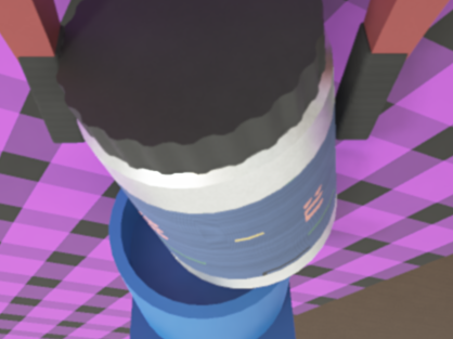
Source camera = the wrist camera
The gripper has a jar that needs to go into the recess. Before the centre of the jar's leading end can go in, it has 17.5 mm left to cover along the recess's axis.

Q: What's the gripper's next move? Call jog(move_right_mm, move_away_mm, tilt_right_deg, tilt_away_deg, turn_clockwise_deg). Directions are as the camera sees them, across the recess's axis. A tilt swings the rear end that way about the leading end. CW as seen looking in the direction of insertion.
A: jog(-15.9, 1.1, 9, 1, 0)

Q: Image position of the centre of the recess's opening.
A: (203, 220)

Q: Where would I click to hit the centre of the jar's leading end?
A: (245, 200)

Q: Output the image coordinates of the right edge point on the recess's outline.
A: (286, 216)

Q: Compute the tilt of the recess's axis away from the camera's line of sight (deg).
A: 24 deg

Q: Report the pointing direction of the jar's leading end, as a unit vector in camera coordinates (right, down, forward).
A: [0.22, 0.54, 0.81]

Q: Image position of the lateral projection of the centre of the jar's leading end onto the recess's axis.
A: (200, 200)

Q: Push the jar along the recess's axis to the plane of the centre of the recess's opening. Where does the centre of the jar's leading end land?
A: (245, 221)
